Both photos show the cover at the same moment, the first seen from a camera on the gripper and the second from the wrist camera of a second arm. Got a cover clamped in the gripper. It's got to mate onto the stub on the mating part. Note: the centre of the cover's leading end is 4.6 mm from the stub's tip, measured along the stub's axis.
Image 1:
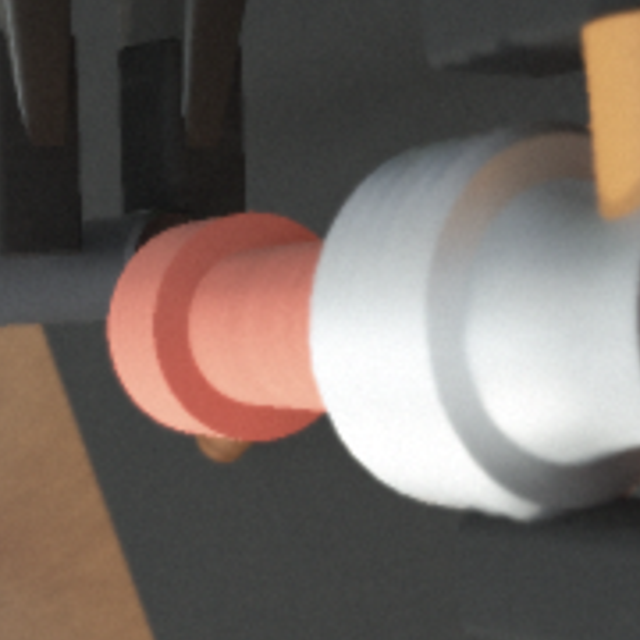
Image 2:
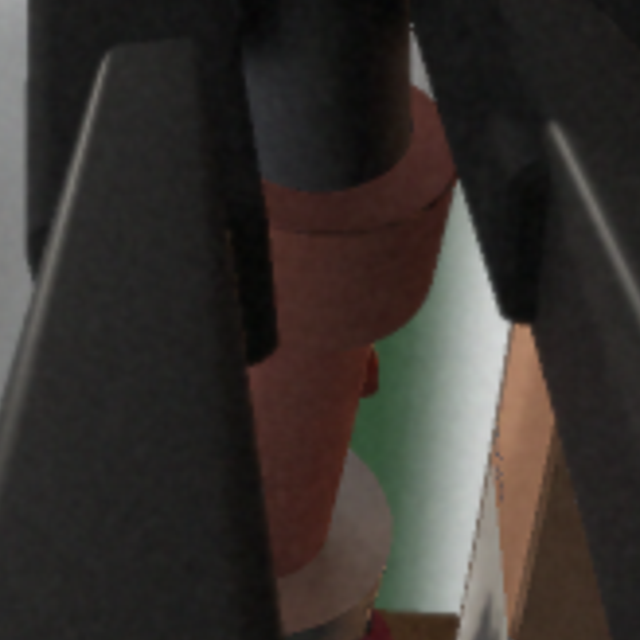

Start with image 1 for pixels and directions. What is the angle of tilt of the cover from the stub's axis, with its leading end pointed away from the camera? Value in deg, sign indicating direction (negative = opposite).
10

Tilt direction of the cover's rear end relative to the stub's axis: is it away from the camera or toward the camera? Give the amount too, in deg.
toward, 10°

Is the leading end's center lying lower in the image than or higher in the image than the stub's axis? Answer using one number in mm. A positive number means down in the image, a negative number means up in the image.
6.8

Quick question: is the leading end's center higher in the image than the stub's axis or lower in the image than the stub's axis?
lower

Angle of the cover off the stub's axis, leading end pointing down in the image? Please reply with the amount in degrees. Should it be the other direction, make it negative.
0

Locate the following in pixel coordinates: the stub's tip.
(175, 260)

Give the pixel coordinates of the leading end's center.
(206, 327)

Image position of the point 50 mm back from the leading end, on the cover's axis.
(528, 321)

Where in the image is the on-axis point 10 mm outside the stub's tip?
(234, 253)

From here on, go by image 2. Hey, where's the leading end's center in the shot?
(314, 132)

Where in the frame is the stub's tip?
(325, 142)

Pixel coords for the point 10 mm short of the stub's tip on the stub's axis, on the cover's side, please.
(332, 258)

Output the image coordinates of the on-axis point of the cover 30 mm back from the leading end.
(267, 420)

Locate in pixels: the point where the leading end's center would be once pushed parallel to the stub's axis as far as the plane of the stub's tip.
(310, 79)

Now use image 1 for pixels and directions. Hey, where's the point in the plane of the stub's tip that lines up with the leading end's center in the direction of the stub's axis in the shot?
(180, 328)

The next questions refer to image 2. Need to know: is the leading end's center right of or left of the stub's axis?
left

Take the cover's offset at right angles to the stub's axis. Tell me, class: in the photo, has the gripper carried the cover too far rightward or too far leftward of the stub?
It has carried it too far leftward.
